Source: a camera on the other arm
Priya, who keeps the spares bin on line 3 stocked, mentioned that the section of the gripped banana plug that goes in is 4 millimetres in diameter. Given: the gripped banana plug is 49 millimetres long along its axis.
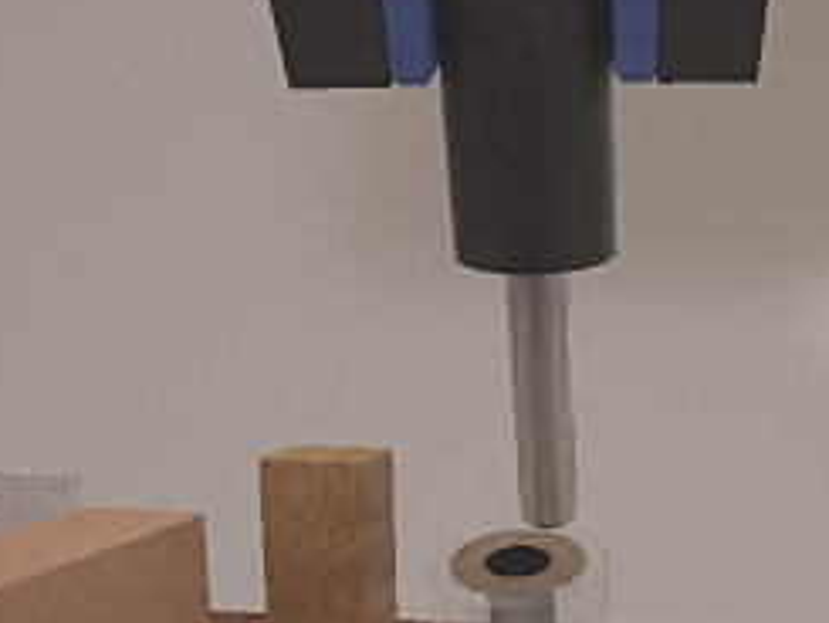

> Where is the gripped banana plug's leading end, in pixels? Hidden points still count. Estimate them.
(549, 520)

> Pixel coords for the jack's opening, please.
(518, 561)

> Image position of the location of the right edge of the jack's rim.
(551, 559)

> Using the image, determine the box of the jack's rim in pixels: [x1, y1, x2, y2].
[484, 545, 551, 578]

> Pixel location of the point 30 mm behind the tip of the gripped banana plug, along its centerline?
(525, 35)

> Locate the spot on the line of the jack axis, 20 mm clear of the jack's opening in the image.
(494, 271)

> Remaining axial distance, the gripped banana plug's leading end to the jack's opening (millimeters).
2 mm

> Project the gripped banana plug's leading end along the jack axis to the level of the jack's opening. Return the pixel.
(551, 552)

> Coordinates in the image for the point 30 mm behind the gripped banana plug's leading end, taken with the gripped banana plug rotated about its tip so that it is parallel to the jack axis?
(518, 37)

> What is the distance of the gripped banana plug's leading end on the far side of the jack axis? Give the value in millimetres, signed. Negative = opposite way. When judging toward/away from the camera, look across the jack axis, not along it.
1

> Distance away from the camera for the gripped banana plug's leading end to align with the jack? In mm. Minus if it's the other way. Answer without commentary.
-1

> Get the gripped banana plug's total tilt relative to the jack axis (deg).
2°
